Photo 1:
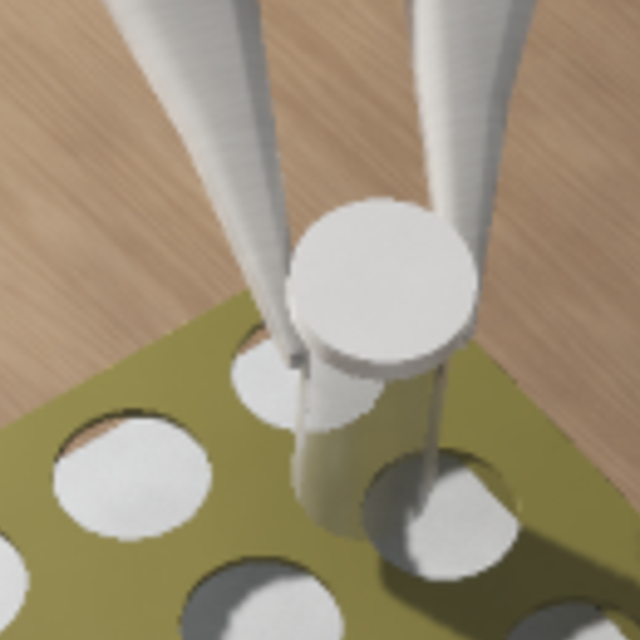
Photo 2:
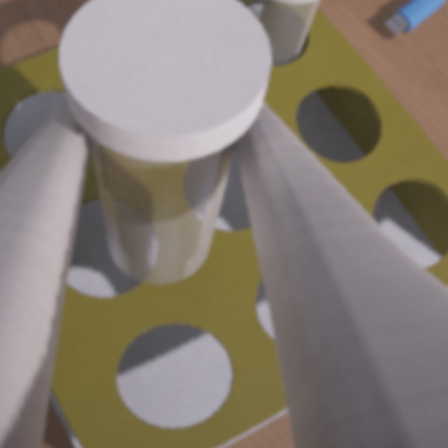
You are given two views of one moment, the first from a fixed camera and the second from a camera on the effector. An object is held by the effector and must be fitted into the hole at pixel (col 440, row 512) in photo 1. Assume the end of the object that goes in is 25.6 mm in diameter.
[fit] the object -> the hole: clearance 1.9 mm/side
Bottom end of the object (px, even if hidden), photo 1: [363, 480]
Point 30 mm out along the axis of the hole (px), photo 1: [447, 417]
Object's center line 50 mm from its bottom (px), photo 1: [376, 345]
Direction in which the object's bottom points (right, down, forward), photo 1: [-0.05, 0.47, 0.88]
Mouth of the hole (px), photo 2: [104, 245]
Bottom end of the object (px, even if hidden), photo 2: [159, 238]
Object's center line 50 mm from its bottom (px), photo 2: [162, 131]
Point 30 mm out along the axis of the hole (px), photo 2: [94, 215]
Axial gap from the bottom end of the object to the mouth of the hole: 12.4 mm
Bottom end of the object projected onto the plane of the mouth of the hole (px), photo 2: [158, 249]
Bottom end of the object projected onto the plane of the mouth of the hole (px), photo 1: [361, 518]
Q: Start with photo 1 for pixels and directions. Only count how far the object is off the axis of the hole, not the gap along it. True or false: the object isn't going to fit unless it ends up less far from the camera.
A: False
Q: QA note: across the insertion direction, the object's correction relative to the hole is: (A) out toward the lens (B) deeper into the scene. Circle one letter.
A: B
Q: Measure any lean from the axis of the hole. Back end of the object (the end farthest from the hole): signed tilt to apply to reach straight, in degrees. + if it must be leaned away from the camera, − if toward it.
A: 8°
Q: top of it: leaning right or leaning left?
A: right
